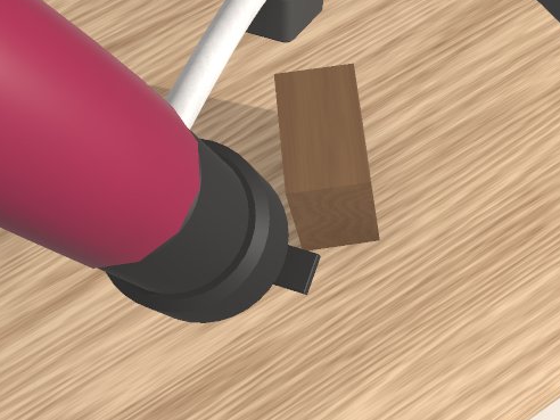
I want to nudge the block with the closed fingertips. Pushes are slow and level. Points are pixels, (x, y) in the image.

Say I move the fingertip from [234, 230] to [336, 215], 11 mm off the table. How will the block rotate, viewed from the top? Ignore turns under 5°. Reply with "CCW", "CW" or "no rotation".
CCW
